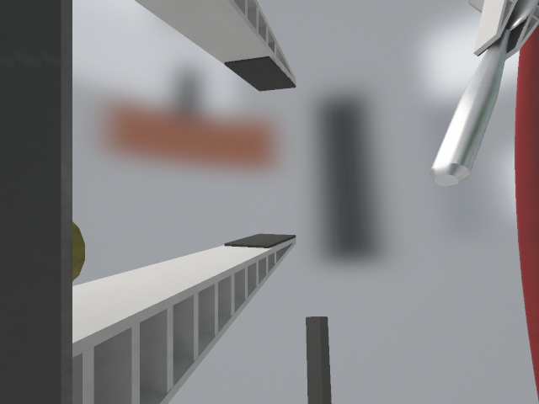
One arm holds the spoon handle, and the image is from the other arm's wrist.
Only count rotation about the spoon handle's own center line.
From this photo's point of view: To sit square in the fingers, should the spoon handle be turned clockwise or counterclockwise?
counterclockwise
